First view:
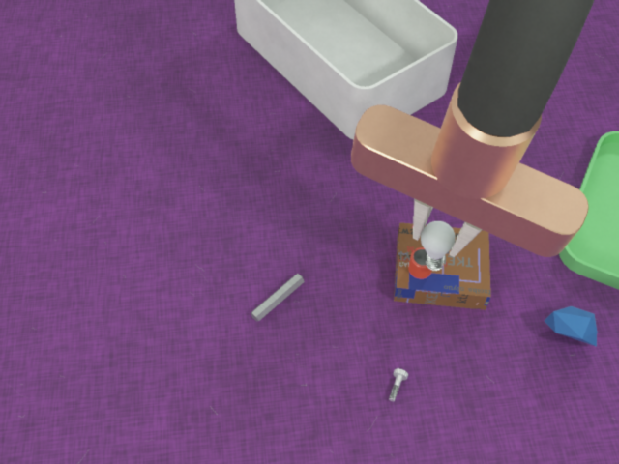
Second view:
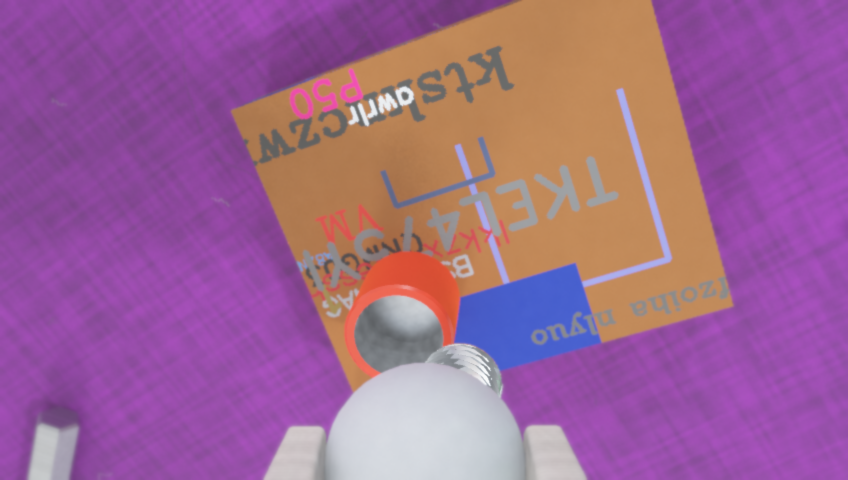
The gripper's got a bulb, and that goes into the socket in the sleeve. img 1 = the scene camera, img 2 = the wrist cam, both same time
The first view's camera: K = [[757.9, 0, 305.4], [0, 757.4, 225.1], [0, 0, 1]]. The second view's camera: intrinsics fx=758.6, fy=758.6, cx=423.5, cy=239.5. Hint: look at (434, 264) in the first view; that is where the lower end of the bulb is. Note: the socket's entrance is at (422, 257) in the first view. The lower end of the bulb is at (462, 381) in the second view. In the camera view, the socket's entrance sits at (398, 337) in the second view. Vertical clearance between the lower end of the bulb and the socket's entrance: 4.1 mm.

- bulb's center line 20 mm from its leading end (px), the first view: (437, 244)
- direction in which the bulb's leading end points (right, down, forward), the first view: [0.04, 0.70, 0.71]

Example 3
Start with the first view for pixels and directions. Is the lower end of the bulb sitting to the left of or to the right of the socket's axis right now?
right

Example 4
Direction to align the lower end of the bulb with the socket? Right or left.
left
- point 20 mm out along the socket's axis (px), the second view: (376, 408)
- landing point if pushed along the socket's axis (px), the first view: (433, 267)
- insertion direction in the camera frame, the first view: [0.00, 0.58, 0.82]

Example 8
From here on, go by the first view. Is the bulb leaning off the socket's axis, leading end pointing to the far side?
no
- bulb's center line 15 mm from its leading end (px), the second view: (442, 424)
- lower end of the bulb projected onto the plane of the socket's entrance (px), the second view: (463, 367)
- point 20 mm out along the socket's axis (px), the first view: (426, 241)

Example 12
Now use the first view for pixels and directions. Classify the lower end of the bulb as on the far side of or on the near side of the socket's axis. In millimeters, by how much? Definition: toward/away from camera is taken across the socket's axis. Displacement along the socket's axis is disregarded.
near side, 6.1 mm

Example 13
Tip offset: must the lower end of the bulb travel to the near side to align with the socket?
no

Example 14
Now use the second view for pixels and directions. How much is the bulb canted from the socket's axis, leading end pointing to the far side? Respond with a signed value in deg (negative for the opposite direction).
+6

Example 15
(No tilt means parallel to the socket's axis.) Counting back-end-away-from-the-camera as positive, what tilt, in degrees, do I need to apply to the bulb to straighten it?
6 degrees
